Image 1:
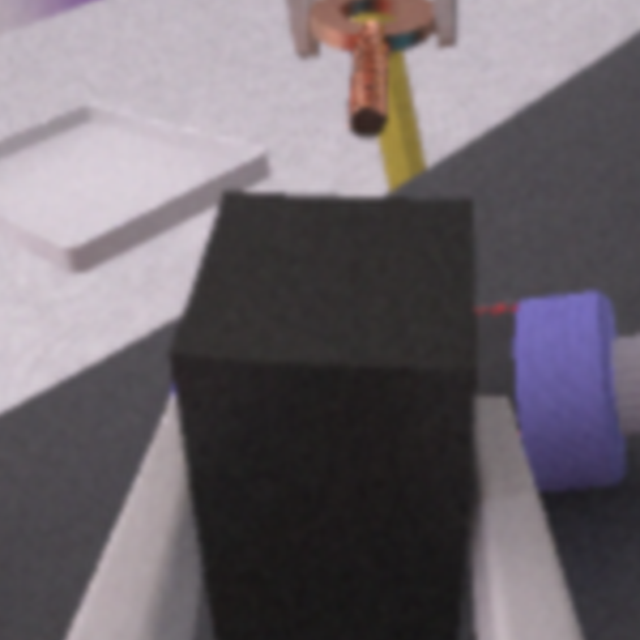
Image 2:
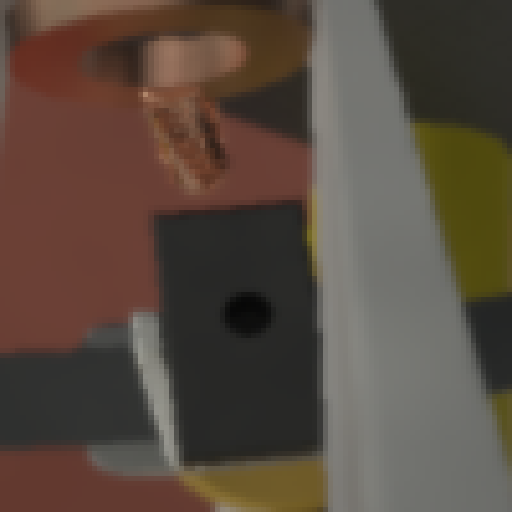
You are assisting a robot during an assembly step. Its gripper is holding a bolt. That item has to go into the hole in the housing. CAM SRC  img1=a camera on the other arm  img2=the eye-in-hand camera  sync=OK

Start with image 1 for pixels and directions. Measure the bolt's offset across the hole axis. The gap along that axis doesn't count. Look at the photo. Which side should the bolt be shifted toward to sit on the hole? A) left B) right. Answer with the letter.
B
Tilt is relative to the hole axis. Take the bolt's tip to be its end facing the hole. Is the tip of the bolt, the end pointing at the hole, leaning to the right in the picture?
Yes
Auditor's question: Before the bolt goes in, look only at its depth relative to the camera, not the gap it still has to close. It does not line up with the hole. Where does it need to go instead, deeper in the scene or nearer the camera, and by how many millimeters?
Nearer the camera, 7 mm
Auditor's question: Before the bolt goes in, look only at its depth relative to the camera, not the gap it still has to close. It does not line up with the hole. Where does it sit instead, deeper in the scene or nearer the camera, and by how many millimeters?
Deeper in the scene, 7 mm
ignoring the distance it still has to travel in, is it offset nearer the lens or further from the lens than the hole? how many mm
further from the lens, 7 mm
